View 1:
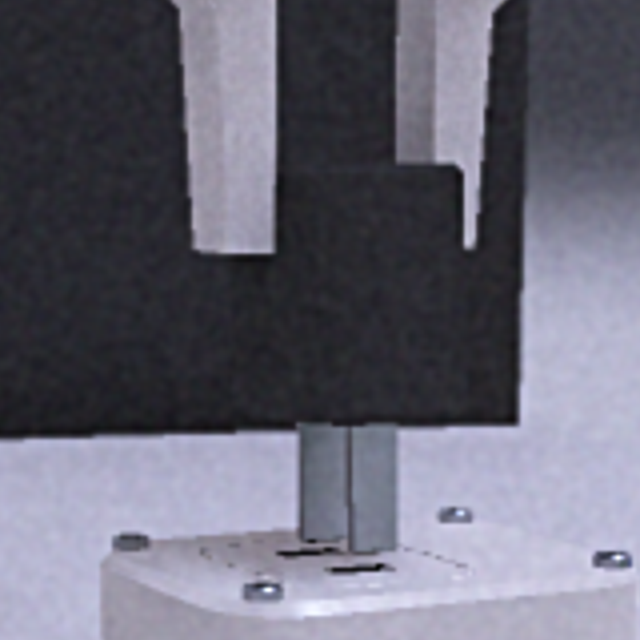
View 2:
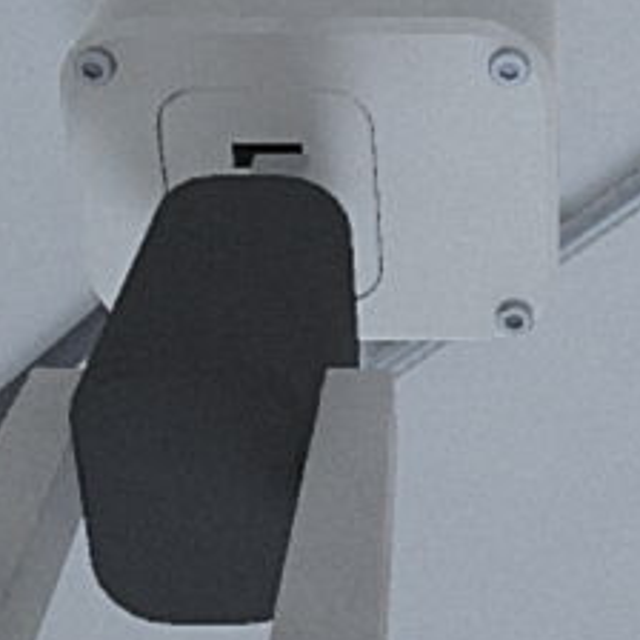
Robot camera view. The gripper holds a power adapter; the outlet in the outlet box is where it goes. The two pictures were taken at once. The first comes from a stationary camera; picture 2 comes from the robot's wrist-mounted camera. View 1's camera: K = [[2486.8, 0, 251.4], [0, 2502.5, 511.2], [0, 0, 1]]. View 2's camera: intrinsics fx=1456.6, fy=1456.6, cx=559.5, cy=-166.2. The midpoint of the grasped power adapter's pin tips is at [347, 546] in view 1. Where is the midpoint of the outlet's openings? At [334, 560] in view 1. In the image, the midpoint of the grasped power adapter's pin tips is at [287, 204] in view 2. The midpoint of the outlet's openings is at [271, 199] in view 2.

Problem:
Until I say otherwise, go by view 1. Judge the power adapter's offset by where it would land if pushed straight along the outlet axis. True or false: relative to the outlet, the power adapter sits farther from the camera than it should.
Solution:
True
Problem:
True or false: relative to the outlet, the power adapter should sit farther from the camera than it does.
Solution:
False
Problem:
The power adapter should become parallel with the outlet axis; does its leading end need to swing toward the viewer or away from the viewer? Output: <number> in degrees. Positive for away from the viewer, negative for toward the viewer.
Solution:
3
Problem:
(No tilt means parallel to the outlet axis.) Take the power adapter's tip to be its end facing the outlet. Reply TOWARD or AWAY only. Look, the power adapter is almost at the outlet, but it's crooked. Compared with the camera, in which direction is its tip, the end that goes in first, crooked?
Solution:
TOWARD
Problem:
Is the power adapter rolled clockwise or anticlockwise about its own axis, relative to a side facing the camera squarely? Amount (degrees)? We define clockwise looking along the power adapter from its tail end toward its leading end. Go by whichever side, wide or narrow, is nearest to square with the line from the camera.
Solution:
Anticlockwise, 29 deg
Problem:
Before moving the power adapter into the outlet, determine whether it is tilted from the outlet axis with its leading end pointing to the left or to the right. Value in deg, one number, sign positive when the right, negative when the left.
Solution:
1
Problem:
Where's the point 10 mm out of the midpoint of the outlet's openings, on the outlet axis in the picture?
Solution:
[334, 479]
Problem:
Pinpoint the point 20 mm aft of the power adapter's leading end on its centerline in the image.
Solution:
[346, 384]
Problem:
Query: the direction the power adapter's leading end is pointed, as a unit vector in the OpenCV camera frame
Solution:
[0.01, 0.99, 0.11]
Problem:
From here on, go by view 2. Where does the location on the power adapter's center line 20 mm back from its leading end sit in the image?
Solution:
[253, 313]
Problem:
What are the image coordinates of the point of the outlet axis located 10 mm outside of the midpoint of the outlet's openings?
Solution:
[255, 253]
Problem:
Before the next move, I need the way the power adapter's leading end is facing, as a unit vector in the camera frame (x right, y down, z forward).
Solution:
[0.01, -0.35, 0.94]
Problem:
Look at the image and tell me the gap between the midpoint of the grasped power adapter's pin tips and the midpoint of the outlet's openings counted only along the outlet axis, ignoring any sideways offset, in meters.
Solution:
0.0015 m
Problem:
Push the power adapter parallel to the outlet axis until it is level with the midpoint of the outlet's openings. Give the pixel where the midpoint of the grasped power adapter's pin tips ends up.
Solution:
[289, 196]
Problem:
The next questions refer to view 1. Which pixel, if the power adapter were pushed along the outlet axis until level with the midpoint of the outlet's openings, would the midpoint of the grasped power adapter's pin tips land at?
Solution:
[347, 558]
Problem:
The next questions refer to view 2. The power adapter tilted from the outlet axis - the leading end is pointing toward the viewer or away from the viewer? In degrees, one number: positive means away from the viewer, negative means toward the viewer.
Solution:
3
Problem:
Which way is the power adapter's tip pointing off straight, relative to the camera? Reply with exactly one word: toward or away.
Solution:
away
